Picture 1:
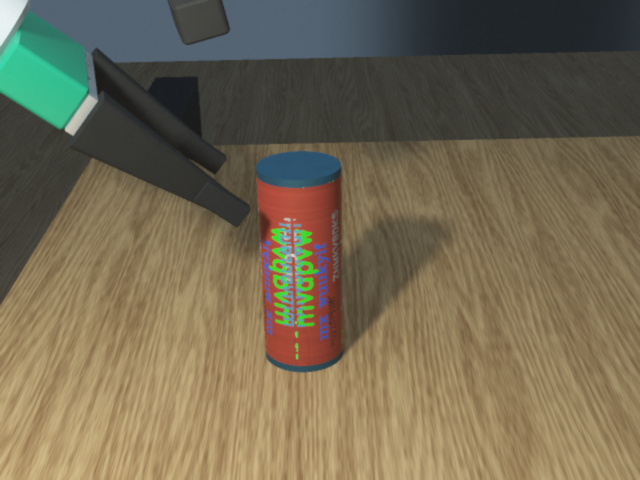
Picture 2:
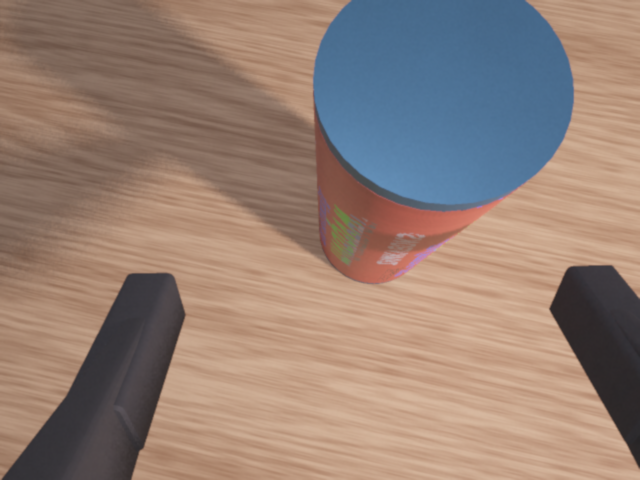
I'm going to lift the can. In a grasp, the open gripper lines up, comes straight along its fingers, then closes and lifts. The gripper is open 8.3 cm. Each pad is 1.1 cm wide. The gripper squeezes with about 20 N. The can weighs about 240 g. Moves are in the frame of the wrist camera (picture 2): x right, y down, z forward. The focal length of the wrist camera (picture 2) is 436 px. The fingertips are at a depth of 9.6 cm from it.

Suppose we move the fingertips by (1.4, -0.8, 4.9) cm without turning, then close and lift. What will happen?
A finger catches its edge, and pushes it aside.

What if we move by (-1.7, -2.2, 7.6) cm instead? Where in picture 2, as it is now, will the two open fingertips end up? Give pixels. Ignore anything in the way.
(199, 216) and (409, 212)

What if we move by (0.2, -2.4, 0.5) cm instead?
(197, 188) and (555, 181)

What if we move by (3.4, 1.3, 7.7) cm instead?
(327, 304) and (535, 300)

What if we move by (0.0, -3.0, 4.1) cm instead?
(222, 182) and (485, 178)

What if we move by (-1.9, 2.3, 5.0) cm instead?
(171, 345) and (418, 340)

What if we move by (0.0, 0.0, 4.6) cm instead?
(225, 277) and (479, 272)

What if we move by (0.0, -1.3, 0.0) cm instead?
(181, 235) and (556, 228)

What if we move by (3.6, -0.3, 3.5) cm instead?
(336, 269) and (612, 264)
